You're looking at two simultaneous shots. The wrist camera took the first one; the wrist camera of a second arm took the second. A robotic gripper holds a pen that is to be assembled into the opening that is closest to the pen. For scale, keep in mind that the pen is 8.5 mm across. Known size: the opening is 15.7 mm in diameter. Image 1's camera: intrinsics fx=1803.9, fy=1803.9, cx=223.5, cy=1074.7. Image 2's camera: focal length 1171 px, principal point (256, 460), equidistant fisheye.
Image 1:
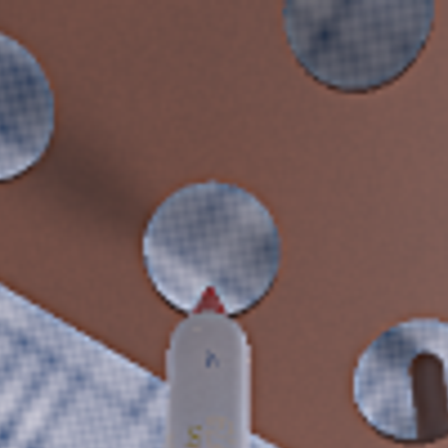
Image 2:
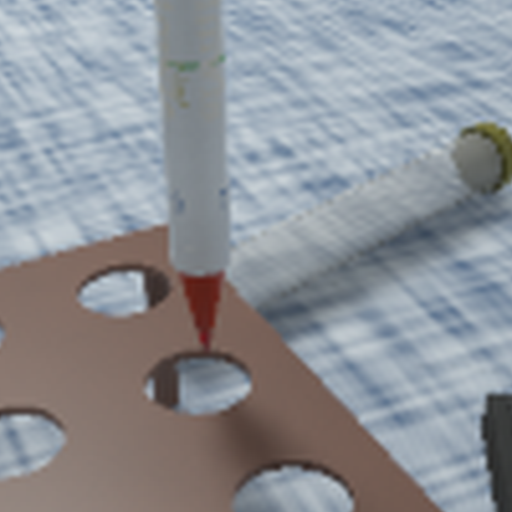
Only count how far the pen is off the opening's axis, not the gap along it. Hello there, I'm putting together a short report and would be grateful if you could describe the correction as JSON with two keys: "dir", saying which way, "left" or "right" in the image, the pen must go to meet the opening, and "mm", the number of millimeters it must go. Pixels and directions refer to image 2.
{"dir": "left", "mm": 1}
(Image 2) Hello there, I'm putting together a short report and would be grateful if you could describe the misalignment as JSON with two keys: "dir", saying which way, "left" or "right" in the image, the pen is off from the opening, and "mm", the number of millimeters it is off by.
{"dir": "right", "mm": 1}
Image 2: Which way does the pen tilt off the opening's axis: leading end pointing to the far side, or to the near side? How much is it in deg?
0°
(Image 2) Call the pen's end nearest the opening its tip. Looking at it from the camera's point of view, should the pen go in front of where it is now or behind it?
front
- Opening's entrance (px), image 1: (212, 254)
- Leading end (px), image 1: (210, 289)
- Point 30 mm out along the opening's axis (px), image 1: (209, 377)
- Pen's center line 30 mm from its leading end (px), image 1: (207, 417)
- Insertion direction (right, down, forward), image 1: [0.00, -0.73, 0.68]
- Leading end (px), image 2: (206, 349)
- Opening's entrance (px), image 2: (198, 380)
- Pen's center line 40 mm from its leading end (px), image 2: (192, 93)
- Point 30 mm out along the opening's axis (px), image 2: (187, 198)
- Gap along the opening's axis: 4 mm
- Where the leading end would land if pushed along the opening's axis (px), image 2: (207, 373)
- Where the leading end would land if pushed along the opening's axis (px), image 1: (210, 273)
